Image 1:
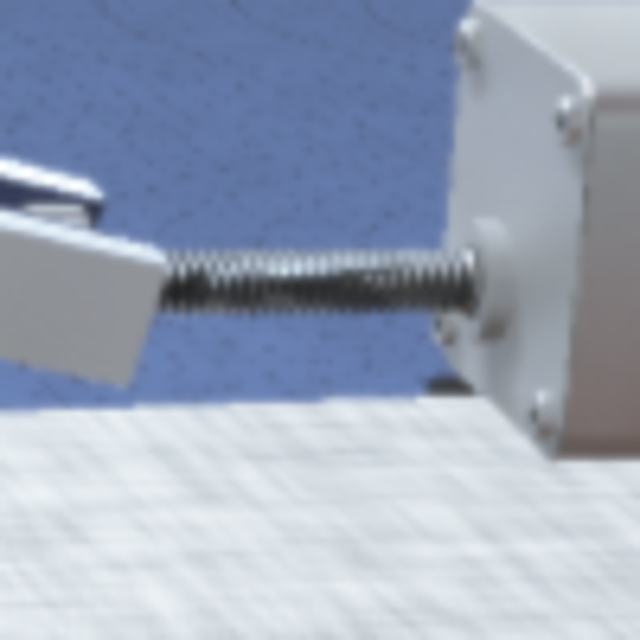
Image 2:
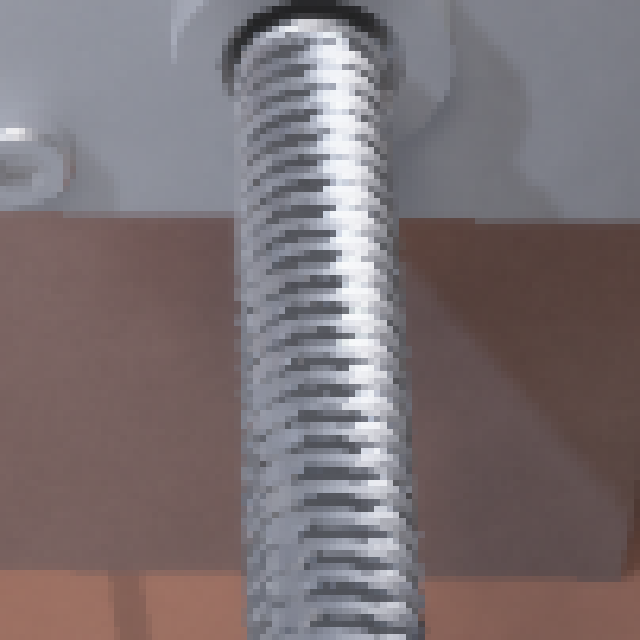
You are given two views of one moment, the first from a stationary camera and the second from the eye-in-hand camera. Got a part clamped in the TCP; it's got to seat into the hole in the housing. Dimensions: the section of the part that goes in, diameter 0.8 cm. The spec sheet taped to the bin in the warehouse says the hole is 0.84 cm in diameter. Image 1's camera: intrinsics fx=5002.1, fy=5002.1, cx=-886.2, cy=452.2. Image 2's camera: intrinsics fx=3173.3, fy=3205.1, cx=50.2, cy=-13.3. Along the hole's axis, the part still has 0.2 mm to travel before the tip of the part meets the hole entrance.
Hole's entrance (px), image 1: (470, 281)
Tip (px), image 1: (468, 281)
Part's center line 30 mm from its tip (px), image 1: (219, 283)
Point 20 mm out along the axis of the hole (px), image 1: (304, 283)
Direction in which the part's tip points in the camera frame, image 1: [1.00, -0.01, 0.03]
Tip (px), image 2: (311, 68)
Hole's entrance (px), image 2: (312, 66)
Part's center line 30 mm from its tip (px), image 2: (331, 548)
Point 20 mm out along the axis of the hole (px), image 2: (324, 371)
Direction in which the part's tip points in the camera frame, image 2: [0.03, -0.69, 0.73]
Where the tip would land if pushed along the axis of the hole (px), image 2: (311, 66)
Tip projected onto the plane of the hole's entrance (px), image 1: (470, 281)
